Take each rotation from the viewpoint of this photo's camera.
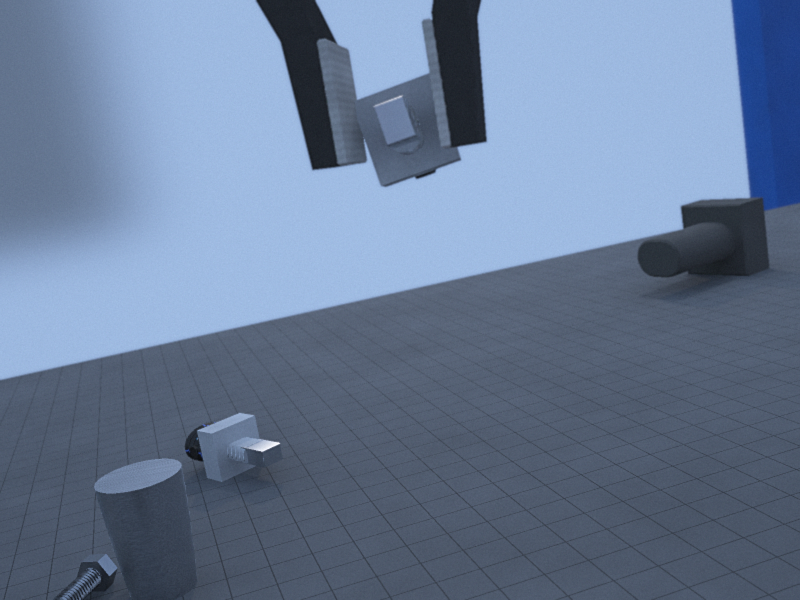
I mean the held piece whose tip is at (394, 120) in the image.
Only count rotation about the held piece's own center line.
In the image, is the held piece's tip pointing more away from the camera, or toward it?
Toward
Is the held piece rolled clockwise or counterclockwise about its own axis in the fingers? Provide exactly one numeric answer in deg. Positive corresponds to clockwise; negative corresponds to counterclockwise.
-11
